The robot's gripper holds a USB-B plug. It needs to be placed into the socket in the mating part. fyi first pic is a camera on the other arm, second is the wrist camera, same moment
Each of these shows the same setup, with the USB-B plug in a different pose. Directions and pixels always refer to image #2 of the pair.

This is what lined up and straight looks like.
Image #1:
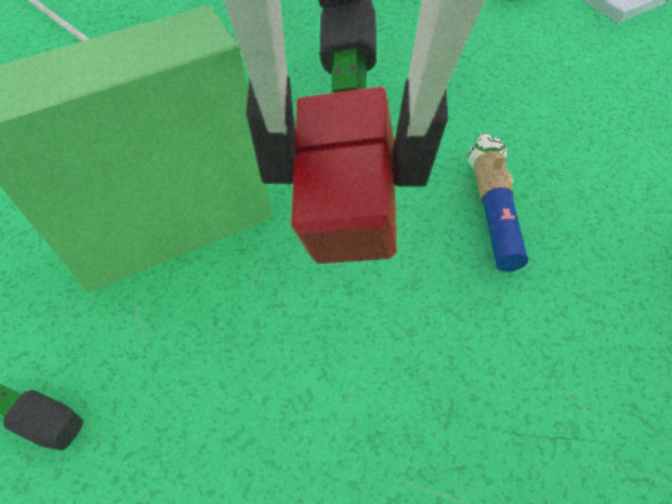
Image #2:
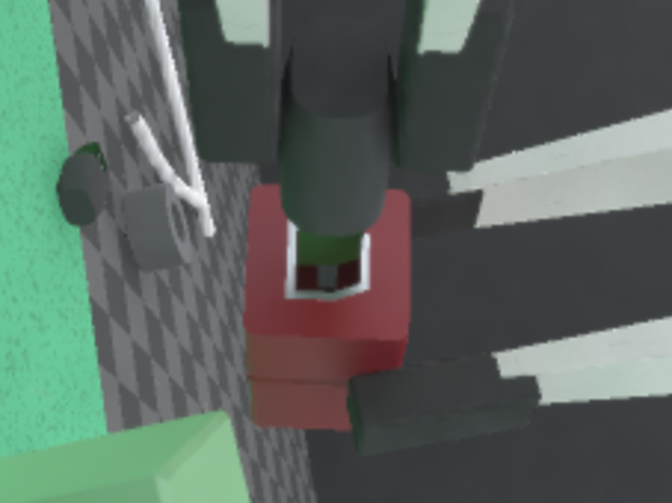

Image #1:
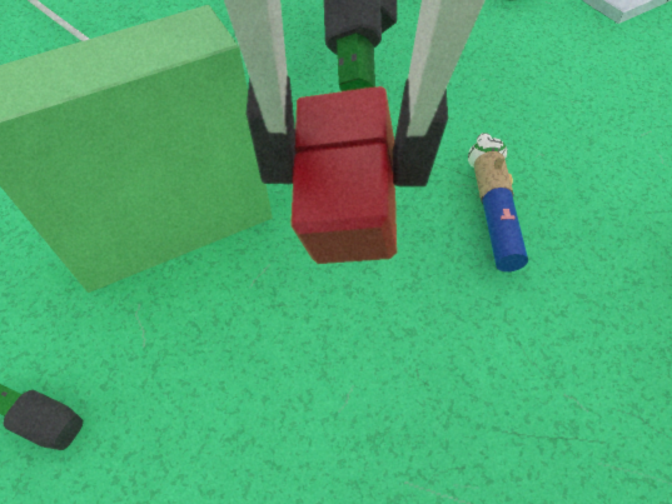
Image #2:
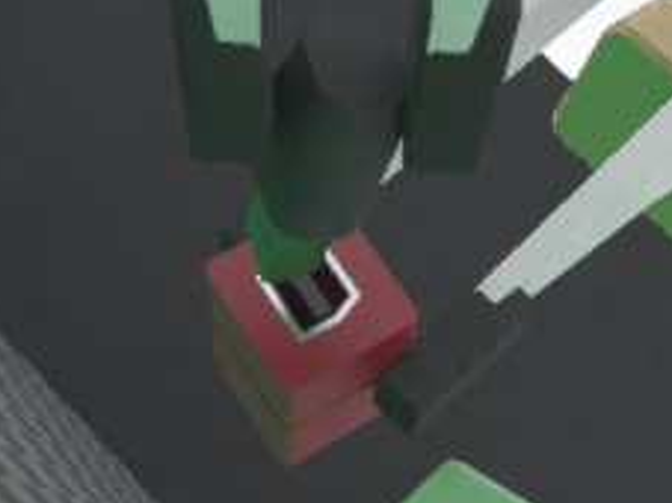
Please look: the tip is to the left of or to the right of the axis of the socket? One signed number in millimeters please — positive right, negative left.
-3.6

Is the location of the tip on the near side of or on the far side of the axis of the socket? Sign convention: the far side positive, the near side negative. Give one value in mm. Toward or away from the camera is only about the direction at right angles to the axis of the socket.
-1.0

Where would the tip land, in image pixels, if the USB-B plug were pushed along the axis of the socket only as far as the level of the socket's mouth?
(282, 297)

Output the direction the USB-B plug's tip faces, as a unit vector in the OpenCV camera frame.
[-0.25, 0.44, 0.86]

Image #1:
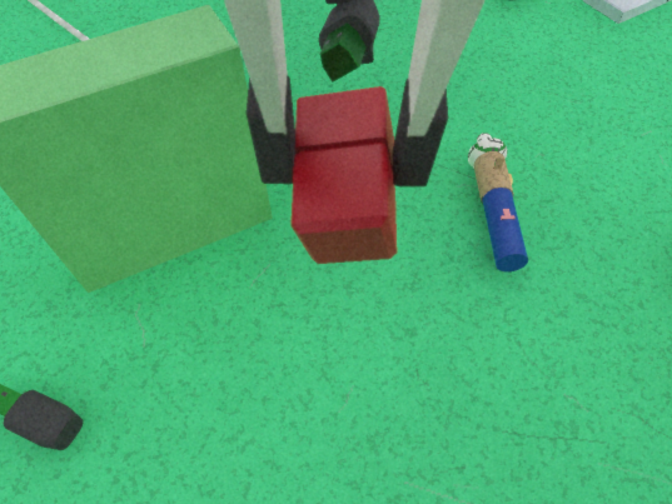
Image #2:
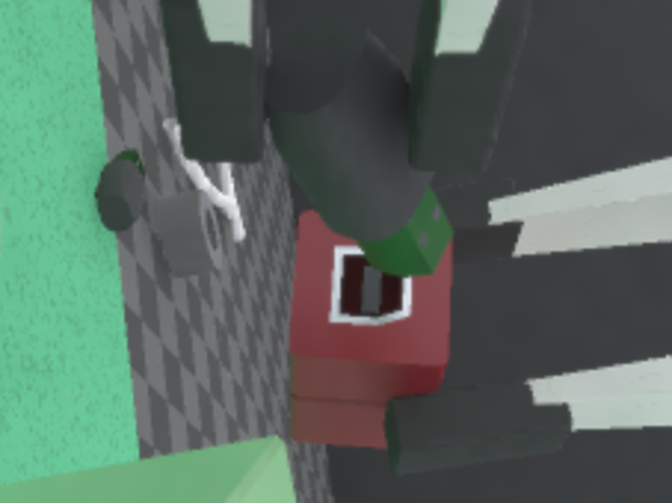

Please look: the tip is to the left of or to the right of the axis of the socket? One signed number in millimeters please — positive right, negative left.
4.4

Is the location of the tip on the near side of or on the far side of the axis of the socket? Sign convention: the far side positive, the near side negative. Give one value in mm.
-1.3

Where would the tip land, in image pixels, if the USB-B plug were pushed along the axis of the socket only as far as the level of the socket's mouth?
(405, 301)

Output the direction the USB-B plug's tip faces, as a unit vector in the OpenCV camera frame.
[0.36, 0.43, 0.83]

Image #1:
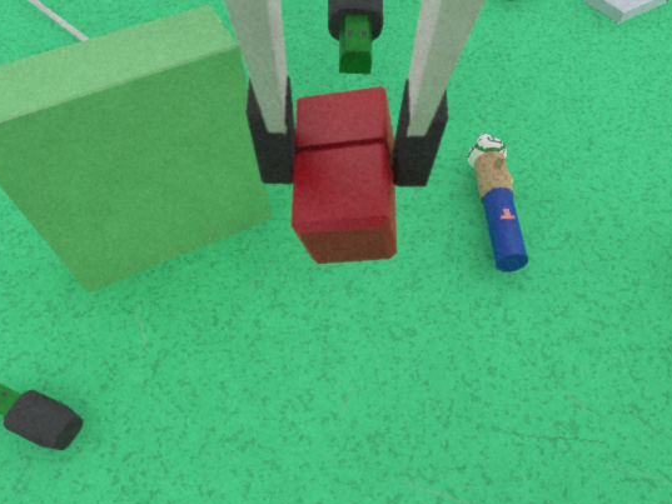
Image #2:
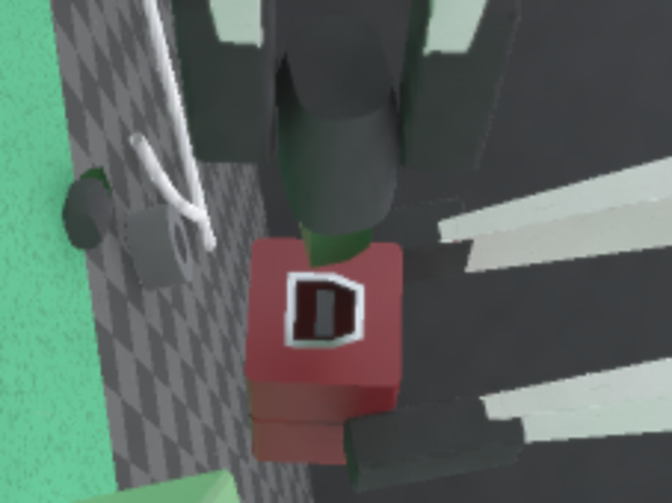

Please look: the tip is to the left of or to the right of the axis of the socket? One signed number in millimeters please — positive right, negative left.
0.4

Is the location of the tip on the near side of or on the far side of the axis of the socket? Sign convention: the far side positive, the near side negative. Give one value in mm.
2.1

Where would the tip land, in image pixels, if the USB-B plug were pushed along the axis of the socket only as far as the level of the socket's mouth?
(329, 296)

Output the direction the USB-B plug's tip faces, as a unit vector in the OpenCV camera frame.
[-0.01, 0.34, 0.94]
